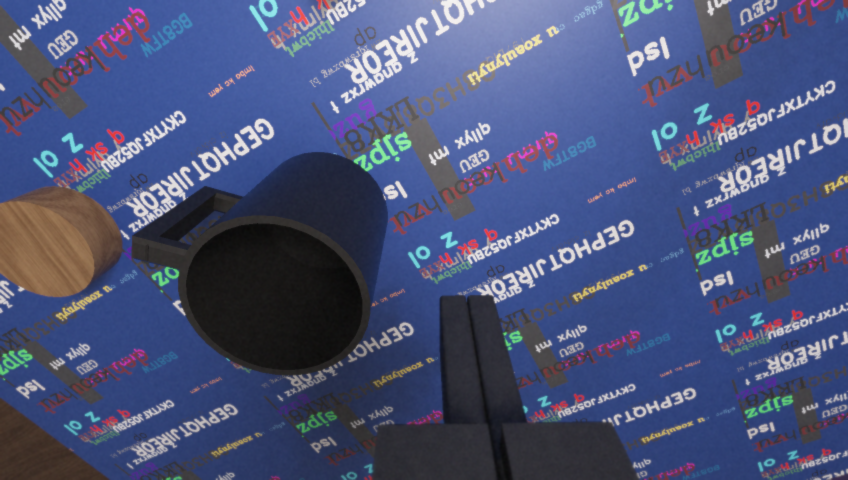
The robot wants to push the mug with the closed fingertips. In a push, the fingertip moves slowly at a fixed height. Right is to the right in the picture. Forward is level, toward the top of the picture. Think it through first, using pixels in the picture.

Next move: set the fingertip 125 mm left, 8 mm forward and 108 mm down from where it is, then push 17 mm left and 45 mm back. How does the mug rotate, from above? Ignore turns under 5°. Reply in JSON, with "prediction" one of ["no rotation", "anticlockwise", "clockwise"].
Center of mass: (297, 241)
Path: (188, 174) to (175, 255)
Looking along the push, its line passes 56 mm right of the center of mass.
Pushing on the right turns it counterclockwise.
Answer: {"prediction": "anticlockwise"}
